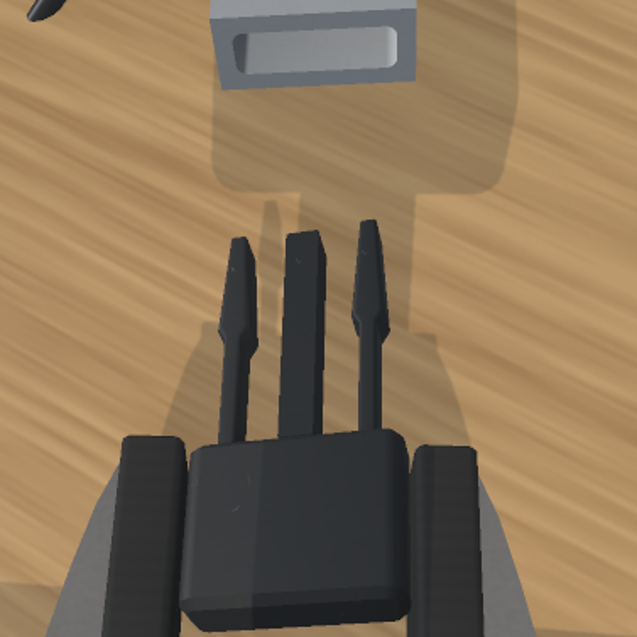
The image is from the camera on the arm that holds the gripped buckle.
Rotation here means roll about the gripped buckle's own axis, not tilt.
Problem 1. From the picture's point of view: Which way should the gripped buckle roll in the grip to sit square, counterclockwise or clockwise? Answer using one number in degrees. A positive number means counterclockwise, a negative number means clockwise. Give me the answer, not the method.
-14
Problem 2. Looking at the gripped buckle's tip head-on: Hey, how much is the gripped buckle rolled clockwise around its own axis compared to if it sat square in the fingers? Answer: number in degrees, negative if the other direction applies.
+14
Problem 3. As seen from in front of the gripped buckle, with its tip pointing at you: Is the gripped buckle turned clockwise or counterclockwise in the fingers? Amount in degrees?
14° clockwise
